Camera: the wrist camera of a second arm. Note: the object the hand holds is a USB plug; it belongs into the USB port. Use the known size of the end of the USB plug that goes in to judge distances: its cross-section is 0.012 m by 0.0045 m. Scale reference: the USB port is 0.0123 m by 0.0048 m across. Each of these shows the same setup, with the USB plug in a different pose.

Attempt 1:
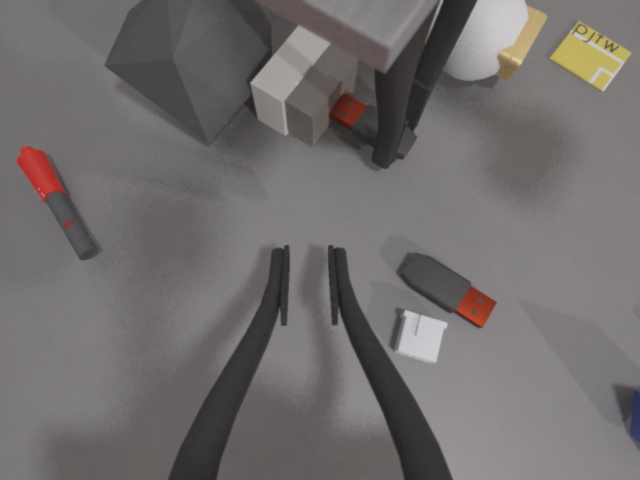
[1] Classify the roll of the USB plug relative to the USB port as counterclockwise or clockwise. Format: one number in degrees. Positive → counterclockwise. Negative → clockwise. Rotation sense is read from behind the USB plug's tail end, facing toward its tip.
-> 0
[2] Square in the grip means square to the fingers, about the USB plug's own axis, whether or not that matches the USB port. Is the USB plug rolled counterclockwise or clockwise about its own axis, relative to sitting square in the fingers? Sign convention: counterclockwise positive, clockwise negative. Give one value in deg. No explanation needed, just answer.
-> 0
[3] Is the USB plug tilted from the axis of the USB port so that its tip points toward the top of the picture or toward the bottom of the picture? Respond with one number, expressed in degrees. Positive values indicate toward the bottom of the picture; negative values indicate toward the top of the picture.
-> 0
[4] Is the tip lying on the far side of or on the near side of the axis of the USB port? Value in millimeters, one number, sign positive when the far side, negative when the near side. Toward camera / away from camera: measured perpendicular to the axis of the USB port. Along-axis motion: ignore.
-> -2
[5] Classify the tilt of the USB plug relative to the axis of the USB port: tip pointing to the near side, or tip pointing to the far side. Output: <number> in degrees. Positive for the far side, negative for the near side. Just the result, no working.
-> 0
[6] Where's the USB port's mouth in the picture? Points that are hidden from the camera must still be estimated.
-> (340, 98)
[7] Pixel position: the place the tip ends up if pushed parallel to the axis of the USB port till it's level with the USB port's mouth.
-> (336, 105)
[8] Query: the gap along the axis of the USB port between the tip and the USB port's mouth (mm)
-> 0 mm

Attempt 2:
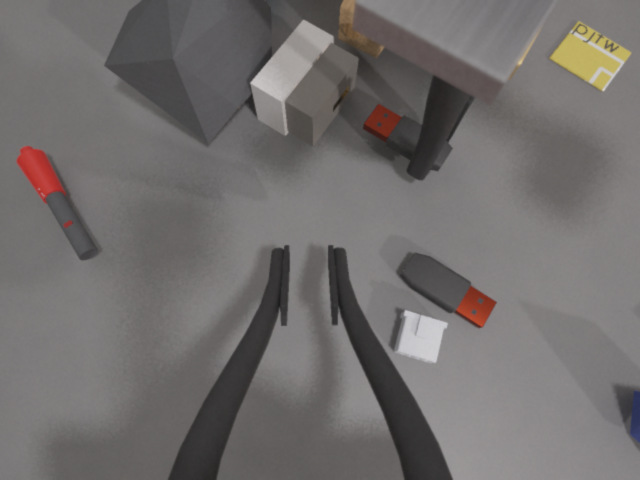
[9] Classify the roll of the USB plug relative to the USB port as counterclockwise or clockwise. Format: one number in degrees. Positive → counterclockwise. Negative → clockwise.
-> 0
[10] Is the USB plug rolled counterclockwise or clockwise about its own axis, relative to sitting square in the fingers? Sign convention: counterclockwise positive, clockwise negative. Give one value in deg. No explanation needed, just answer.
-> 0
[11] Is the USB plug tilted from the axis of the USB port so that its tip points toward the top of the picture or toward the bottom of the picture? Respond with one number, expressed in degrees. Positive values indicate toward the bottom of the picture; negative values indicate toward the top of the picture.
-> 0
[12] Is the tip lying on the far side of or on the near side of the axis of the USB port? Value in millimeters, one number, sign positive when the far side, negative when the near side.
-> 0
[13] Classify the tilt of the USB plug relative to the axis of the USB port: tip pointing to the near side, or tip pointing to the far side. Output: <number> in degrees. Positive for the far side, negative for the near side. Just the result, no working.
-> 0
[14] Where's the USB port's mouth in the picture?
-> (340, 98)
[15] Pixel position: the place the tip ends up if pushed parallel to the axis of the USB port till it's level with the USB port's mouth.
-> (340, 98)
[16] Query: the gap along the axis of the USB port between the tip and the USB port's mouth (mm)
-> 15 mm

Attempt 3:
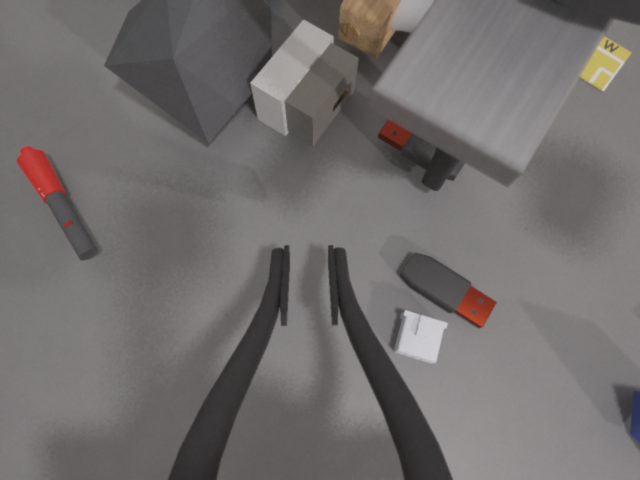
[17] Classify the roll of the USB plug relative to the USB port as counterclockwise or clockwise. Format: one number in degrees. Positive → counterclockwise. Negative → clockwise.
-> 0
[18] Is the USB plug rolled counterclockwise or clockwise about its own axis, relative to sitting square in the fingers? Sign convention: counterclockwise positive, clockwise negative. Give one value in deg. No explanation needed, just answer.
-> -3
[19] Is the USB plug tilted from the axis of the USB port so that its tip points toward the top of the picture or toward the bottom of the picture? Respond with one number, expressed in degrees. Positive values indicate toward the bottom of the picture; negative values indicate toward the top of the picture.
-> 0
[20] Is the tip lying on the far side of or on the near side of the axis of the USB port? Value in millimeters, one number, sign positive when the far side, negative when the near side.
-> 0
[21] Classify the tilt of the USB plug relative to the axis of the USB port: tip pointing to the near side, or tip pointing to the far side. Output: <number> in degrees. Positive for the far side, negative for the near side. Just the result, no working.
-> 0
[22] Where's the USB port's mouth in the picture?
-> (340, 98)
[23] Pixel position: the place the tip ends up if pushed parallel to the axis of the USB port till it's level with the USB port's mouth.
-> (340, 98)
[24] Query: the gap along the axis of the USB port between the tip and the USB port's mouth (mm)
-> 23 mm

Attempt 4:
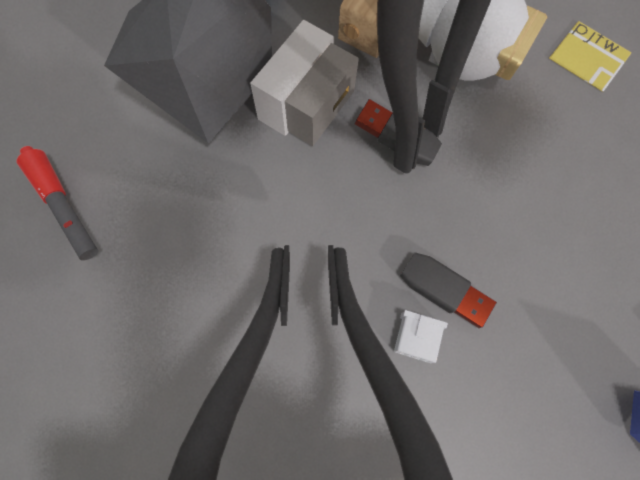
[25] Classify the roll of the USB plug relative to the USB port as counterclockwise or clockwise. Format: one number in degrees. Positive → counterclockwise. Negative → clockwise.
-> -2
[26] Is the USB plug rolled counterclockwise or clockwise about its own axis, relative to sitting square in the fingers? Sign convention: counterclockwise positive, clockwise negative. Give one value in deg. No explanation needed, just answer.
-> -1
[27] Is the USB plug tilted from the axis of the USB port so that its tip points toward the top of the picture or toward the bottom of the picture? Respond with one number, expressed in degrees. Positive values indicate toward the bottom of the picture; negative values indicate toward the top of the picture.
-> 0
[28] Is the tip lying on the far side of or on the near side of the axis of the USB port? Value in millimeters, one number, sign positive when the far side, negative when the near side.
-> 0
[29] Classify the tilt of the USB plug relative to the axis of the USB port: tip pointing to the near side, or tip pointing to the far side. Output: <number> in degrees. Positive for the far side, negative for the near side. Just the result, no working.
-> -10
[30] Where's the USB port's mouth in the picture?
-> (340, 98)
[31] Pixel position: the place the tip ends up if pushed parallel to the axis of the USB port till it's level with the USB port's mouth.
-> (340, 99)
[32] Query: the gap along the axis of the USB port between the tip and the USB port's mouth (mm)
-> 11 mm

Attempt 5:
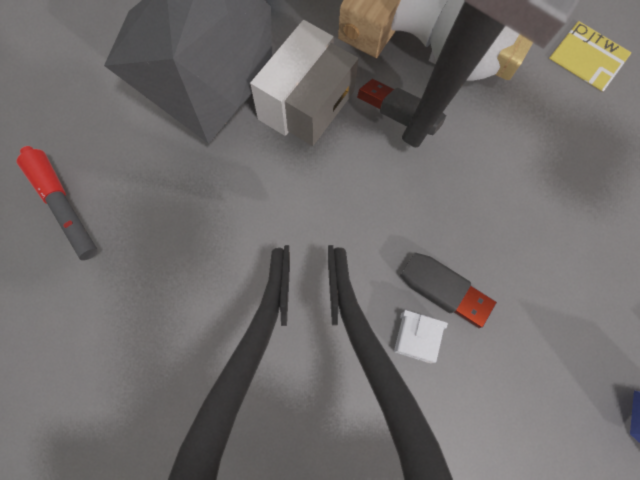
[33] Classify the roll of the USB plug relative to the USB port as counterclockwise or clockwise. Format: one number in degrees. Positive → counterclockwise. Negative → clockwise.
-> -23
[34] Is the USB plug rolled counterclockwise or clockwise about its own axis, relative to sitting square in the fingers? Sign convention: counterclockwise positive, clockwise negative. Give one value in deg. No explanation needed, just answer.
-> -23
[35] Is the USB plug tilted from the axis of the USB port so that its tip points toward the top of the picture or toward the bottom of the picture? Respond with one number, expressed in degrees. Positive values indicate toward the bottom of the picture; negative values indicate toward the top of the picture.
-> 3
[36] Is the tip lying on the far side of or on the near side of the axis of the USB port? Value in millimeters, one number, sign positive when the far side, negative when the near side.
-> 5
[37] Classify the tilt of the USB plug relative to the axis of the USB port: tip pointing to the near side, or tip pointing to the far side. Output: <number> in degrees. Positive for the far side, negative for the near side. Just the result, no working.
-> 5
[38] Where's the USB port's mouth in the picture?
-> (340, 98)
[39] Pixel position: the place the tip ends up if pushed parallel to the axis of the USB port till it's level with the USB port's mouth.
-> (353, 81)
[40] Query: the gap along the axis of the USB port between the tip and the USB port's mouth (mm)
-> 6 mm
